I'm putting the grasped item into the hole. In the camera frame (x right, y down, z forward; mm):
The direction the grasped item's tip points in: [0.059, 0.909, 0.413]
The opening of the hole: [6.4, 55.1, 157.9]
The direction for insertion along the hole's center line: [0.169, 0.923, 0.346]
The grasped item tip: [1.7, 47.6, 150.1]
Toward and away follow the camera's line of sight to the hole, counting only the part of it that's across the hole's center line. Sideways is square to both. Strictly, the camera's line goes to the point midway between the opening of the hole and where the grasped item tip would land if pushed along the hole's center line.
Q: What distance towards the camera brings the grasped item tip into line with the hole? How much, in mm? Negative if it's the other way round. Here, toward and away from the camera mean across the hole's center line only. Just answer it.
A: -4

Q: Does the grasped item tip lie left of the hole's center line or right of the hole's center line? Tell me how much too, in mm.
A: 3 mm left

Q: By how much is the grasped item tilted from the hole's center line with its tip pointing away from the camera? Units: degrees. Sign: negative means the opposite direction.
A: +4.6

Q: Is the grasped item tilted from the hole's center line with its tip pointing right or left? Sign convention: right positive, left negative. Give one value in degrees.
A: -5.9
